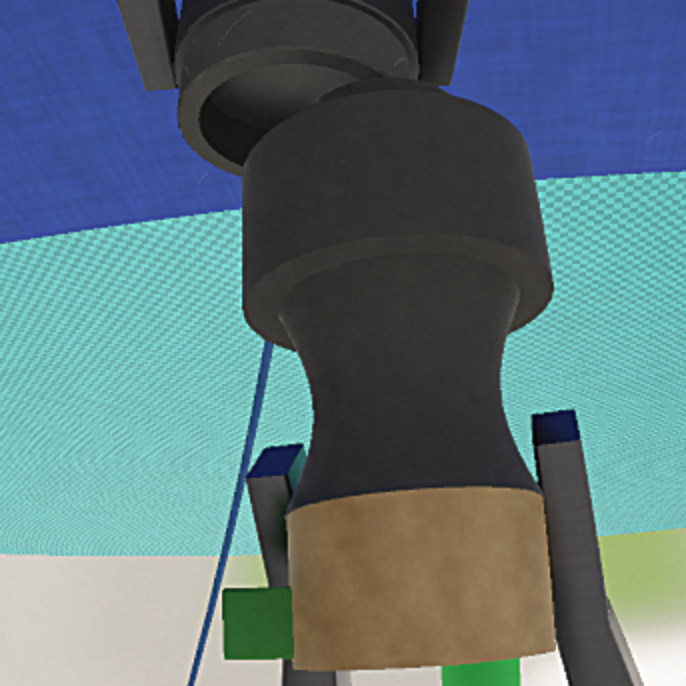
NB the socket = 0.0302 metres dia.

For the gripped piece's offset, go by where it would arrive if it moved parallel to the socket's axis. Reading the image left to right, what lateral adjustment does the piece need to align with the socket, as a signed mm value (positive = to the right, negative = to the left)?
-13.5 mm

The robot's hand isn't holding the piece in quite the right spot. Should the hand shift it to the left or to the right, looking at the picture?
It should shift it to the left.

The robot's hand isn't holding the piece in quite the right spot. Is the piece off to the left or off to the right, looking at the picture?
It's off to the right.

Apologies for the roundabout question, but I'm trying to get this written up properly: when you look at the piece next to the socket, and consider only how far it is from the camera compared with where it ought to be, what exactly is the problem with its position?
It's too close to the camera

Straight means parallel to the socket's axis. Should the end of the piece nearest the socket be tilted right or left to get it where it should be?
right

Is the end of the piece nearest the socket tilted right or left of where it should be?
left
